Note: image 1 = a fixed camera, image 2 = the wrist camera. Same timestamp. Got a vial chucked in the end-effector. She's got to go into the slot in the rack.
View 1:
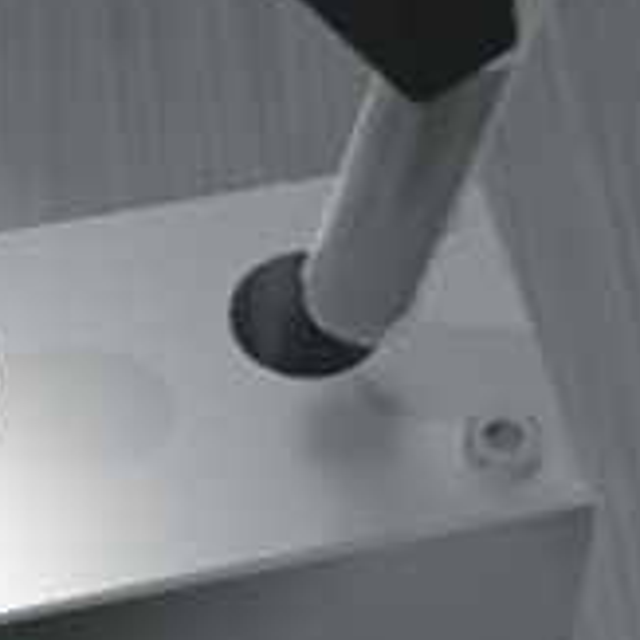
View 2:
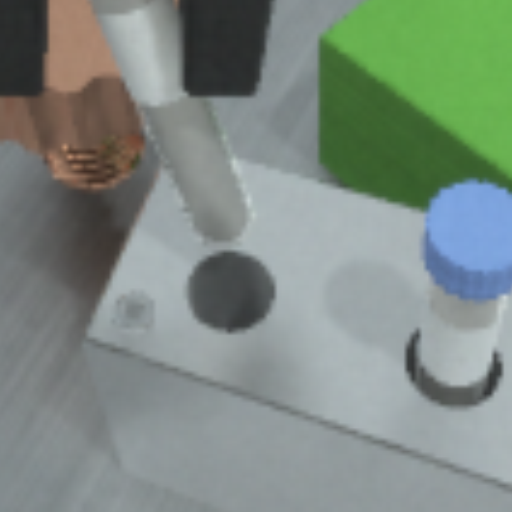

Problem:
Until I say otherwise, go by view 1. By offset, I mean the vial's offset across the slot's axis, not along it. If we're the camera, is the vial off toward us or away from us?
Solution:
toward us
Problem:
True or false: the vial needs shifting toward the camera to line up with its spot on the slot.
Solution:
False
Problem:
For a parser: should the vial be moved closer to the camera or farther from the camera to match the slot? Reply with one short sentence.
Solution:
It should be moved farther from the camera.
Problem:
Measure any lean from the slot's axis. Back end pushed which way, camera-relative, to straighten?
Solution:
Toward the camera.
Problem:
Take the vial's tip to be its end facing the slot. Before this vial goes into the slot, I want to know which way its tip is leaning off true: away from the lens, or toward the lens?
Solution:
Toward the lens
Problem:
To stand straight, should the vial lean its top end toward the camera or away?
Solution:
toward
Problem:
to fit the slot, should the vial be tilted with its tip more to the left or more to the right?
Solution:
right
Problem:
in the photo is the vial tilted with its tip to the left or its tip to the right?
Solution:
left
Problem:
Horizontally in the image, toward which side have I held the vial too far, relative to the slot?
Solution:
The right.
